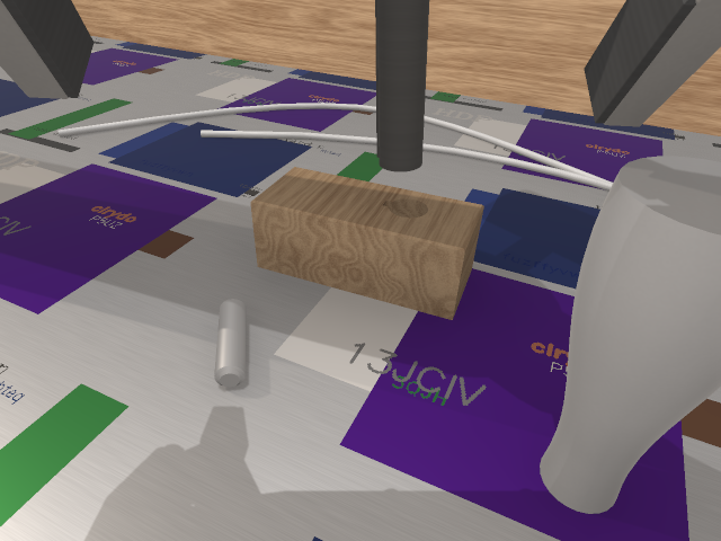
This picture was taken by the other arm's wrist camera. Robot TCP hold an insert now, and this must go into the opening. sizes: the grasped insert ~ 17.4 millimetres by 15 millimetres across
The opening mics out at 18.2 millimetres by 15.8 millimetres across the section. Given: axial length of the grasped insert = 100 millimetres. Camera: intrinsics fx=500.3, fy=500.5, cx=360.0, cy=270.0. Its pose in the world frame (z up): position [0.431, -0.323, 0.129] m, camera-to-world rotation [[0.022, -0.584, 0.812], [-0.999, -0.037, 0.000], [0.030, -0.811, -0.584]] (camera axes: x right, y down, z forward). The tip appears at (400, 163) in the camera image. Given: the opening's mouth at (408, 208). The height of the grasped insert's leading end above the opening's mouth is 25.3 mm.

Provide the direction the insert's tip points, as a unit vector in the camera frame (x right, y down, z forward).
[0.03, 0.82, 0.57]

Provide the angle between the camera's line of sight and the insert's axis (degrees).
67°

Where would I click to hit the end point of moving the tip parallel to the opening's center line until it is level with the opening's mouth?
(395, 225)

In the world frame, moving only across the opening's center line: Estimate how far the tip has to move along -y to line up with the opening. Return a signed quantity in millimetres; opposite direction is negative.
+5.7

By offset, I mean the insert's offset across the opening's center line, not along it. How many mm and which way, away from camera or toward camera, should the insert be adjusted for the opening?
14.9 mm away from the camera.

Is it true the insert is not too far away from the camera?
Yes

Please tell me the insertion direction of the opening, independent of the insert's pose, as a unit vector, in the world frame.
[0.00, 0.00, -1.00]

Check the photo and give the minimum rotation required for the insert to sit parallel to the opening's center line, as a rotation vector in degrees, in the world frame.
[3, -1, 0]

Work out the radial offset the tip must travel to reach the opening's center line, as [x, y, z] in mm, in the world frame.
[14.4, -5.7, 0.0]

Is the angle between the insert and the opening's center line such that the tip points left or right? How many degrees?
Right, 3°

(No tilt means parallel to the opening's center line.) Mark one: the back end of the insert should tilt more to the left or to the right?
right

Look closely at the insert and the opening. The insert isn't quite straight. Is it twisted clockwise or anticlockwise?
clockwise

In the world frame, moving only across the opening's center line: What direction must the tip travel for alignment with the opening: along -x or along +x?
+x
